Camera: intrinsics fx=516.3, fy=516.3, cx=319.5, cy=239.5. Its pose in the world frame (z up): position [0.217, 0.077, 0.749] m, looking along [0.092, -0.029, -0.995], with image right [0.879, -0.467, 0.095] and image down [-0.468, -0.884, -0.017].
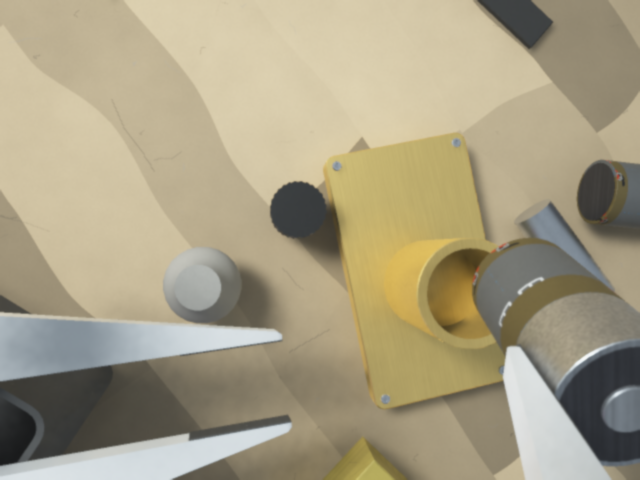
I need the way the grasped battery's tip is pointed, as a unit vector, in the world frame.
[0.25, 0.28, -0.93]

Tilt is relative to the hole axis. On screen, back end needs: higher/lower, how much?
Higher, 22°

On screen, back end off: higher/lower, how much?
Lower, 22°

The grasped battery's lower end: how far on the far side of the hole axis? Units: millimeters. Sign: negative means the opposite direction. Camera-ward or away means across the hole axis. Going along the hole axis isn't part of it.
2.7

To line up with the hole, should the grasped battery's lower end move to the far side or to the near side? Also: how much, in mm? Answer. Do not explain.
near side, 2.7 mm

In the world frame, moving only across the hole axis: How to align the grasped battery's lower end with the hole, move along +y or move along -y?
-y

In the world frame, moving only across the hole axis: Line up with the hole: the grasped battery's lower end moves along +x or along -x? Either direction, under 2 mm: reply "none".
-x

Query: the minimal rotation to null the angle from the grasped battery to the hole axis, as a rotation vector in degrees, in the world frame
[-16, 15, 0]

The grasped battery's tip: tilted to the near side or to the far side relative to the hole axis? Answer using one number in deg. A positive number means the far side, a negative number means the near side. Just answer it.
1

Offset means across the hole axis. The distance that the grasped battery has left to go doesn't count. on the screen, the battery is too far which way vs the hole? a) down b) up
b

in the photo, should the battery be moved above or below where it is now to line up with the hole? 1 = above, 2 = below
2
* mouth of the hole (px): (471, 293)
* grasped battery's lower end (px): (522, 285)
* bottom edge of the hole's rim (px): (463, 338)
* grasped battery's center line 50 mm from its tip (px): (601, 376)
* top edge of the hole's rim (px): (479, 248)
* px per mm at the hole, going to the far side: 2.5
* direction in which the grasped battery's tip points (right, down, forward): [0.00, -0.34, 0.94]

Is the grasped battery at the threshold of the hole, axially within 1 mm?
no
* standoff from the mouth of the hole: 33.5 mm
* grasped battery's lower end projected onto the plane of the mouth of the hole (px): (480, 279)
